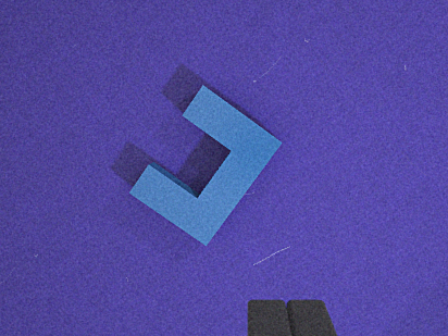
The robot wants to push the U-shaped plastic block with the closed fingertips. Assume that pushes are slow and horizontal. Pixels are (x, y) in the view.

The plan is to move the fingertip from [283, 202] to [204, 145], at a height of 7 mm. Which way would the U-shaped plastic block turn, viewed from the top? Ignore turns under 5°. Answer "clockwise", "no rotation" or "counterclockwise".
counterclockwise
